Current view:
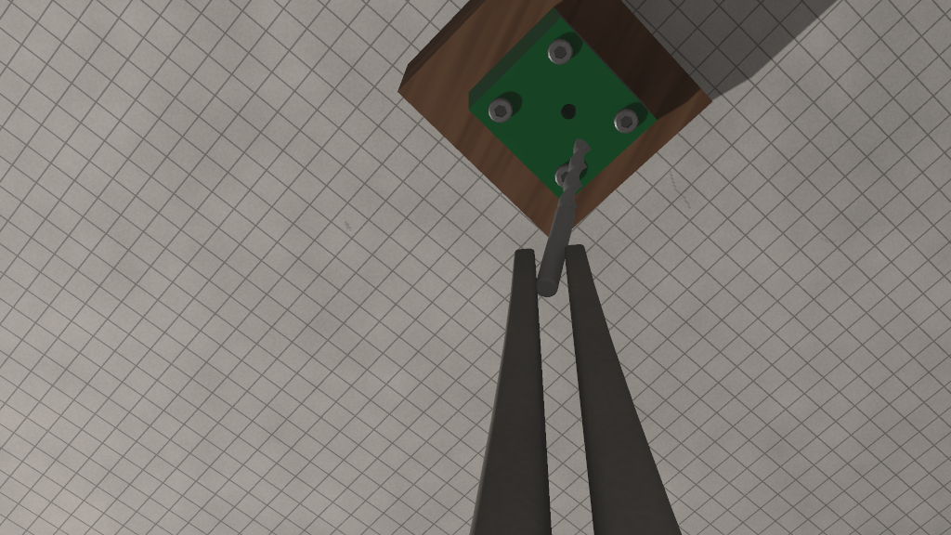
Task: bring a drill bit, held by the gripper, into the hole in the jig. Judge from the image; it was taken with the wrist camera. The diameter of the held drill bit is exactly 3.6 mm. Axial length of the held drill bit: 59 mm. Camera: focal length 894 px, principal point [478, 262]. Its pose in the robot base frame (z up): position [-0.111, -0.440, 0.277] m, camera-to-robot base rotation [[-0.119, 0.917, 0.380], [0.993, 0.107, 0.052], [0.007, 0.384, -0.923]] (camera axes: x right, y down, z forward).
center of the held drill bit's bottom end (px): [583, 144]
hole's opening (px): [568, 111]
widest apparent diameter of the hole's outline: 16 px
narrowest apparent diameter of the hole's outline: 15 px
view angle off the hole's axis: 14°
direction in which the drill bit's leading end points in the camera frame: [0.20, -0.50, 0.84]
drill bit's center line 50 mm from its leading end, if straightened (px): [618, 226]
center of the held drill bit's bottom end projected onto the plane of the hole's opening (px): [568, 111]

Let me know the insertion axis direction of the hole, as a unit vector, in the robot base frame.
[0.00, 0.00, -1.00]

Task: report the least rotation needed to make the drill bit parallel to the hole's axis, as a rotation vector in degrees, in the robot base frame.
[-11, -9, 0]

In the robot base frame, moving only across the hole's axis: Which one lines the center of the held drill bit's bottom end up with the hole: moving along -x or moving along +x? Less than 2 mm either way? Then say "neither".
neither

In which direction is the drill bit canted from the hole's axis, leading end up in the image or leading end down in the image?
up

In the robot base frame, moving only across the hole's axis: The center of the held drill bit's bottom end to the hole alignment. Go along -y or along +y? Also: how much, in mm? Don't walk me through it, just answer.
0 mm

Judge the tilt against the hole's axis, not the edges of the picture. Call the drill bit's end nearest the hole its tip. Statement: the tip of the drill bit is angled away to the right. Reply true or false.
true

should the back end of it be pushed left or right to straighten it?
right

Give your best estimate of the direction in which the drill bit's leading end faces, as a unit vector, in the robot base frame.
[-0.16, 0.19, -0.97]
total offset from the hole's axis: 0 mm
